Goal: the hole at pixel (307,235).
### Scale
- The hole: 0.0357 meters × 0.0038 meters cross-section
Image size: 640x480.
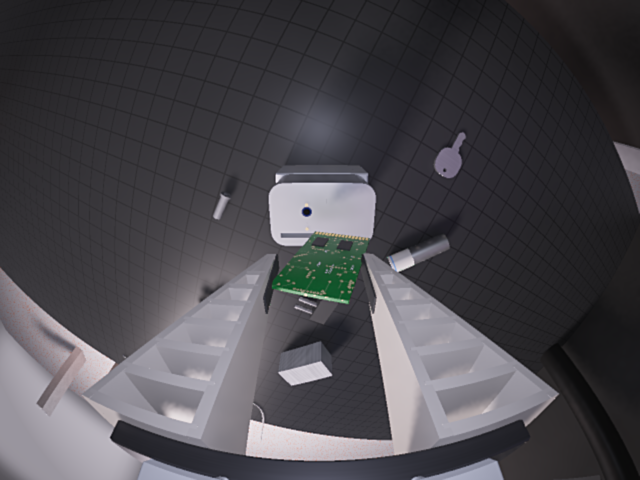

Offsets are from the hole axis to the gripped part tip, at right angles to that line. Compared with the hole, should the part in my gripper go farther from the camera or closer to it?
It should go farther from the camera.
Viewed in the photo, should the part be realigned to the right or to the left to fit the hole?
Left
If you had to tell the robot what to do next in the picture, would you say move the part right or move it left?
I'd say move it left.
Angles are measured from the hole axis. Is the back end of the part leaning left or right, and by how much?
Left, 17.5°
